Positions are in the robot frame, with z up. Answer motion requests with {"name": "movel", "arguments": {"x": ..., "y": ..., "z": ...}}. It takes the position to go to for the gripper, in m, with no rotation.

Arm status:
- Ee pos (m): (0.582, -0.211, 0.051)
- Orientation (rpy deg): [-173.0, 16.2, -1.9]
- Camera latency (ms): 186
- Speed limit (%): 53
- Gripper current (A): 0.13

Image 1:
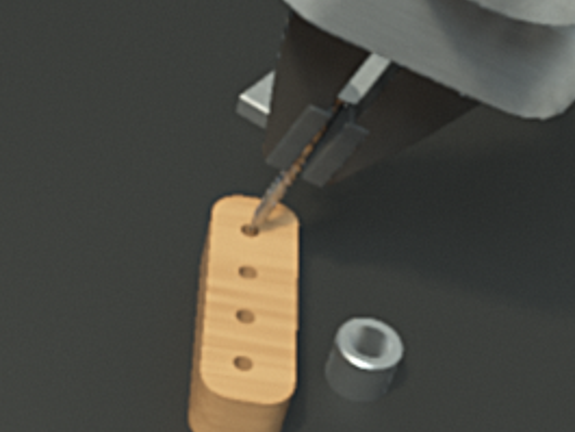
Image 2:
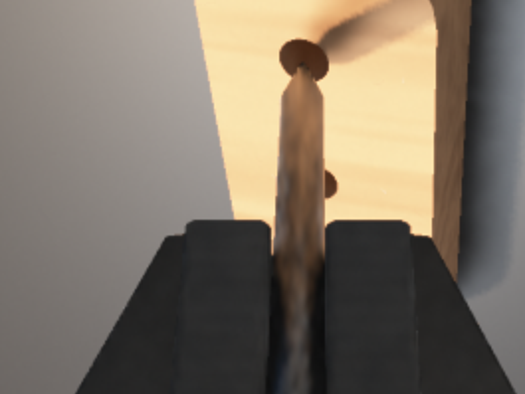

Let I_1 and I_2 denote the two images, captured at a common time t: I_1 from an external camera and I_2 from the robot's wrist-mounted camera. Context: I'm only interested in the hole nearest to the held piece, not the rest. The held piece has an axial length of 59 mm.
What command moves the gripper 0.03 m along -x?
{"name": "movel", "arguments": {"x": 0.552, "y": -0.211, "z": 0.051}}

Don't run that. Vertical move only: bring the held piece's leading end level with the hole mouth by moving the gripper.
{"name": "movel", "arguments": {"x": 0.582, "y": -0.211, "z": 0.051}}
